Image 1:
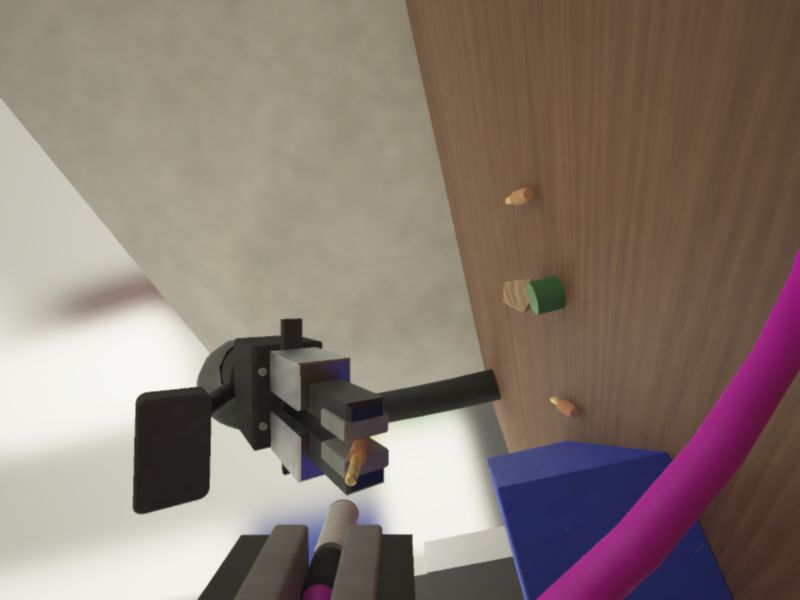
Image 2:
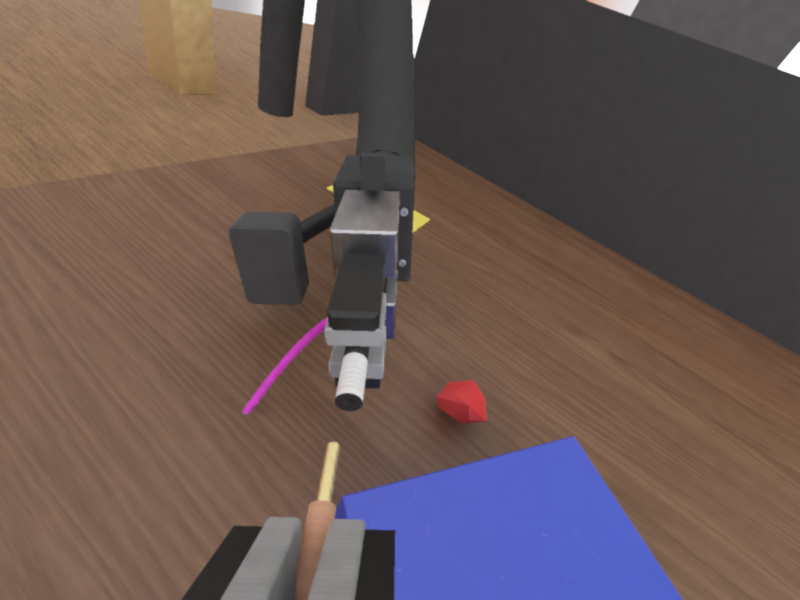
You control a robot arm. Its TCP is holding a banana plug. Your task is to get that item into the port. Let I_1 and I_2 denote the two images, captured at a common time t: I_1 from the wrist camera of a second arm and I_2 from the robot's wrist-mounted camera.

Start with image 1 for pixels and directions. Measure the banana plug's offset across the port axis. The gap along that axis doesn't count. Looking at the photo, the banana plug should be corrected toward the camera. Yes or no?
No
